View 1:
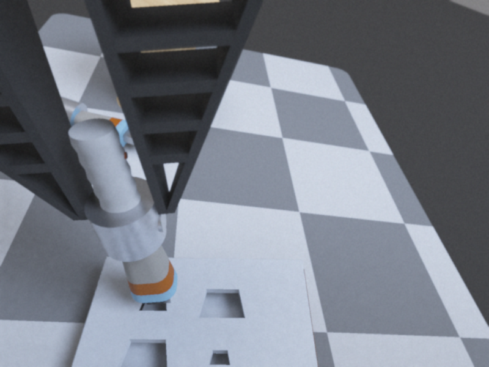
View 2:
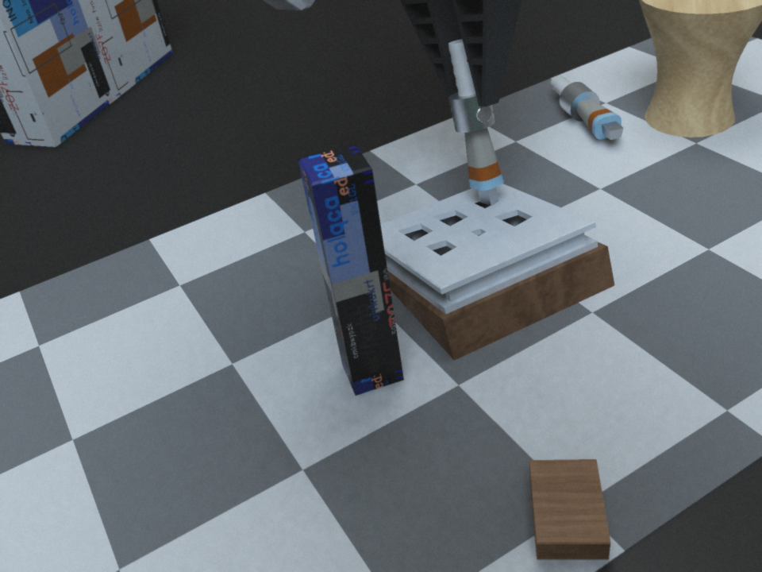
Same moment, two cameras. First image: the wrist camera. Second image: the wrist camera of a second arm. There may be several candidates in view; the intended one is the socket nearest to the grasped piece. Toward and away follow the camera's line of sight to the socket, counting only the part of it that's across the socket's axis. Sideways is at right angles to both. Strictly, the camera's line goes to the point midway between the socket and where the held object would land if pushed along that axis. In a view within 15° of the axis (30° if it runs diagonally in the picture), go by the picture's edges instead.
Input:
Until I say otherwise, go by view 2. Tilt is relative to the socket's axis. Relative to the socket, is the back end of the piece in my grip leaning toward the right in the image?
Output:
No
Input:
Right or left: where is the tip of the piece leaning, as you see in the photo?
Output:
right
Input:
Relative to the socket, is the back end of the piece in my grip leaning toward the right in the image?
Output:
No
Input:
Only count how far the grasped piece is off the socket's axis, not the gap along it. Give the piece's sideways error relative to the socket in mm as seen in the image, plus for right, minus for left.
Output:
+2.0 mm
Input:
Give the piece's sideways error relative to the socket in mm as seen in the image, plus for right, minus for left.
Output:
+2.0 mm
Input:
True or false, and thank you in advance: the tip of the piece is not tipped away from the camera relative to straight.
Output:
True
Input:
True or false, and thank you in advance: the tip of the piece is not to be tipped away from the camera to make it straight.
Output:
False
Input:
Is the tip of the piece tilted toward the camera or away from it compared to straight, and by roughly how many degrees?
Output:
Toward the camera, 3°
